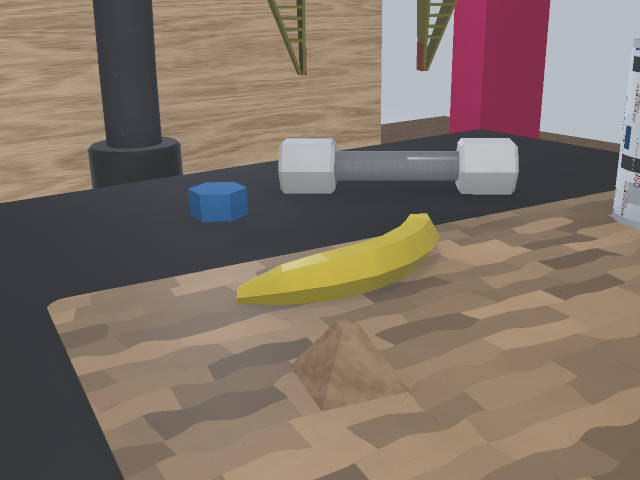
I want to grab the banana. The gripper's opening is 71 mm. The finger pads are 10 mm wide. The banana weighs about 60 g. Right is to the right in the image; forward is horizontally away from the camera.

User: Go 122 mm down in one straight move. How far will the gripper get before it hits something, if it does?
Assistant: About 91 mm
